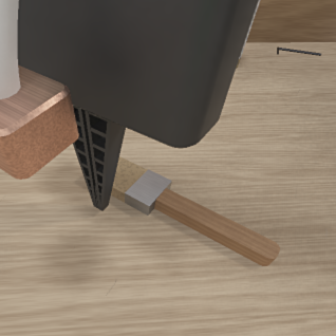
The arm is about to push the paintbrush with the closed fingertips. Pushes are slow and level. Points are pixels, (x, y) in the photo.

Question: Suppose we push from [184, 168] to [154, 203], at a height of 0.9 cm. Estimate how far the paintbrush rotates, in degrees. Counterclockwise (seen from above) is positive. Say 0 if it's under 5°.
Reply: 15
